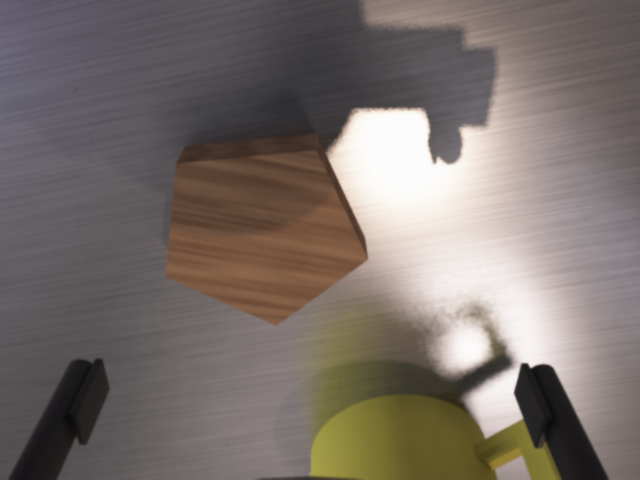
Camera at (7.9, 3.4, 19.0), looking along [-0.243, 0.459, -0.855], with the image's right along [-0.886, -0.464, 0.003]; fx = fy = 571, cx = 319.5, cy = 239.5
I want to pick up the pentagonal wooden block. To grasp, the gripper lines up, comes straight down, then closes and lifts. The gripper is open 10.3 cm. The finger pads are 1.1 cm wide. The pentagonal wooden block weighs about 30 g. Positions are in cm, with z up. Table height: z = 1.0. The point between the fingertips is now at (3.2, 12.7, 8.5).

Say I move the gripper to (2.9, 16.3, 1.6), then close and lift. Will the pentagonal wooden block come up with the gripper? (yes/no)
no

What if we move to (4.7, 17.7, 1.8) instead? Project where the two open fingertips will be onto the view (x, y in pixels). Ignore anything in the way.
(86, 321) and (353, 323)

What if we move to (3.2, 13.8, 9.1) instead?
(87, 418) and (496, 421)

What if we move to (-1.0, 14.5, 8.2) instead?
(235, 457) and (591, 459)

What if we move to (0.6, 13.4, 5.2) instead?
(214, 340) and (537, 344)

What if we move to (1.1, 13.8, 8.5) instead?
(172, 427) and (553, 430)

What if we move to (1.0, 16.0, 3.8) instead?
(182, 360) and (469, 363)

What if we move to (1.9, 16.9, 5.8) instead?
(134, 410) and (445, 413)
